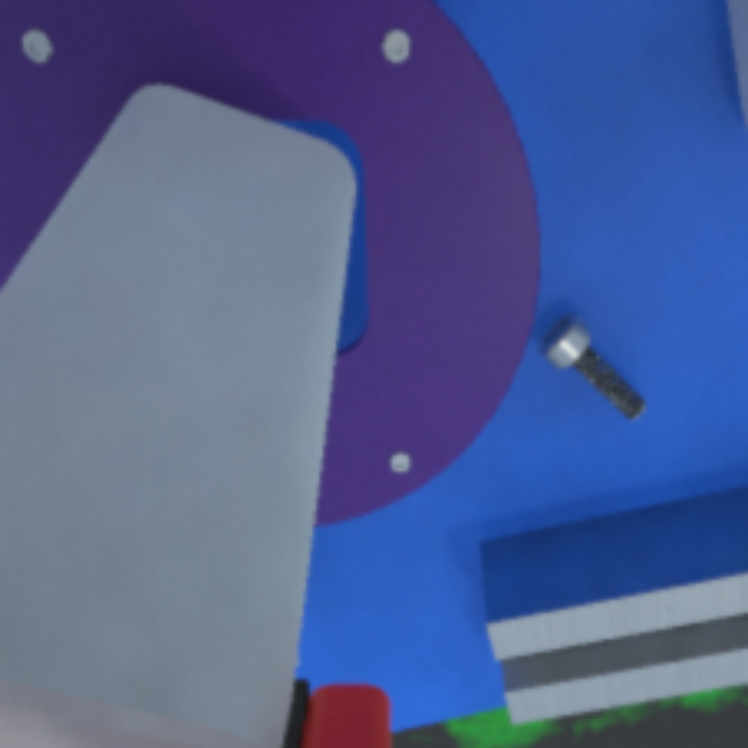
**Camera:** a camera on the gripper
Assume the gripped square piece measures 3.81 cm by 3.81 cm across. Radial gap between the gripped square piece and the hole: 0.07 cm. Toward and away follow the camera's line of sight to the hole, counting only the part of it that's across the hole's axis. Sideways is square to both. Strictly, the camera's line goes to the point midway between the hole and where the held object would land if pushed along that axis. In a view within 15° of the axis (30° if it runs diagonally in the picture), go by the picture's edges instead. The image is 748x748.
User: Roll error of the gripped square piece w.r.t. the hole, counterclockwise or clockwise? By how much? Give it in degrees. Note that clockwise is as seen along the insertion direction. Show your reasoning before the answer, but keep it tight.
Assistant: Across its tip, its midline runs from [123, 196] to [329, 264]
Matched to the hole, that would run from [124, 231] to [332, 231]
So it's rolled about 18° clockwise
Answer: Clockwise, 18°

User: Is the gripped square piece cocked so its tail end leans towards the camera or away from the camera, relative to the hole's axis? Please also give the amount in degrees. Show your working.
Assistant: If it were straight, the gripped square piece would be seen about 20° from end-on
It's seen about 23° from end-on
Its tail end leans 23 - 20 = 3° away from the camera, so its tip points towards the camera
Answer: Away, 3°

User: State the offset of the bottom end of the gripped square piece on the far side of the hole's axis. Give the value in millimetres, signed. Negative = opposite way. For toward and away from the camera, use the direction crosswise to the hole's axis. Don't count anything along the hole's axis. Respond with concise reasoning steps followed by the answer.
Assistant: Tip at [228, 231], hole at [253, 248]
Gap along the axis ≈ 1.0 mm
Pushed straight in, it lands at [229, 229]
Its miss has a component of 6.6 px towards the camera
Scale that way ≈ 5.78 px/mm
Offset = 6.6 / 5.78 = 1.1 mm
Answer: -1.1
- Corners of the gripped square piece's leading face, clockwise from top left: [135, 79], [357, 158], [305, 356], [112, 297]
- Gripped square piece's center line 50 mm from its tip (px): [179, 374]
